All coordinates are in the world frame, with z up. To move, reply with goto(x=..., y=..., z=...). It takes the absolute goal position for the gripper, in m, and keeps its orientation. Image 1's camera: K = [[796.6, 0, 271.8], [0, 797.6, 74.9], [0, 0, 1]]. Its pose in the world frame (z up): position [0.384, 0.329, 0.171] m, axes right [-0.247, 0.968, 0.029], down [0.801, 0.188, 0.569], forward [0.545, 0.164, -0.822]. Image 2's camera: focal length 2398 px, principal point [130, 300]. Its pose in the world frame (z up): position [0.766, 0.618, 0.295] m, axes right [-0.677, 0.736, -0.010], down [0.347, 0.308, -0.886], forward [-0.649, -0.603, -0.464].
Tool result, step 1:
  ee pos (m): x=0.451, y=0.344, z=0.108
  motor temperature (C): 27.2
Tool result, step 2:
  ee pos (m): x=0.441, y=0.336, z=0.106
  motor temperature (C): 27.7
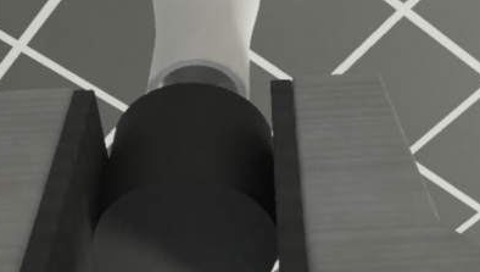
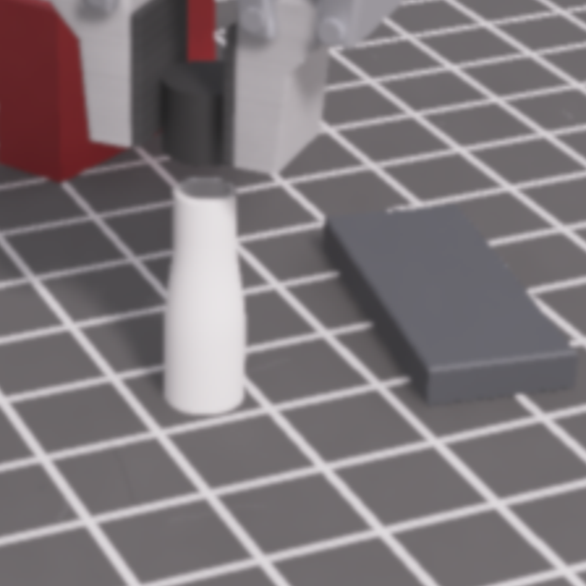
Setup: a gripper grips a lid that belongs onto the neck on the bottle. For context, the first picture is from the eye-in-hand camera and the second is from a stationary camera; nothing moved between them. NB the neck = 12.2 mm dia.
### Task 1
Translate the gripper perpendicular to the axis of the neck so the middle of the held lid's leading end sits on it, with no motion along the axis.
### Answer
goto(x=0.441, y=0.336, z=0.106)
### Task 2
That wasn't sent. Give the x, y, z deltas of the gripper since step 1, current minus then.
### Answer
x=-0.010, y=-0.008, z=-0.002
